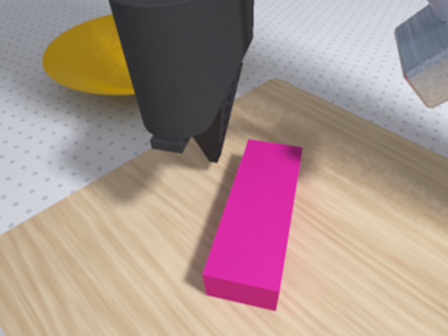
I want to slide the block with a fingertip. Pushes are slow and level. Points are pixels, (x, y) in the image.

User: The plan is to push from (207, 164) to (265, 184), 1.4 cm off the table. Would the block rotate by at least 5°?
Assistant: Yes
